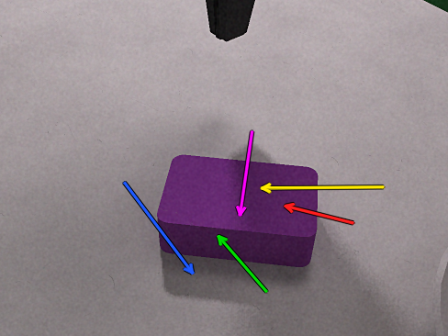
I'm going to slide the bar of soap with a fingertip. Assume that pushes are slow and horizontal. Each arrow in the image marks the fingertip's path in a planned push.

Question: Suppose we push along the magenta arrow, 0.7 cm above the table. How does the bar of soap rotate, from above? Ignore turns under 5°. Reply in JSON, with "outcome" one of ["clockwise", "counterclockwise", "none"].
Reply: {"outcome": "none"}
